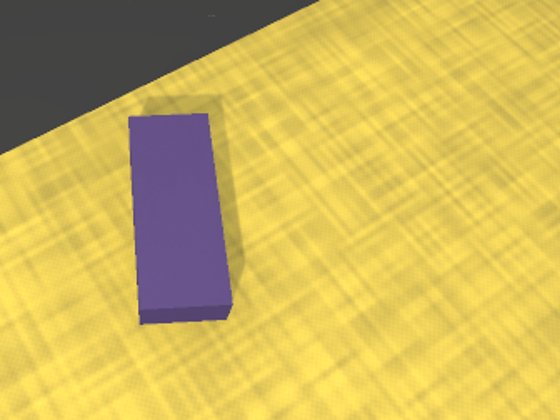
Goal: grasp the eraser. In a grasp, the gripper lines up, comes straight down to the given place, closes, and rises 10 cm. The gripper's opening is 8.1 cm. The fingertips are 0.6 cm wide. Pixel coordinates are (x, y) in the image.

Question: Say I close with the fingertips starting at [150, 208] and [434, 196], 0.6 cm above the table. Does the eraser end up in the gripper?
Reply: No
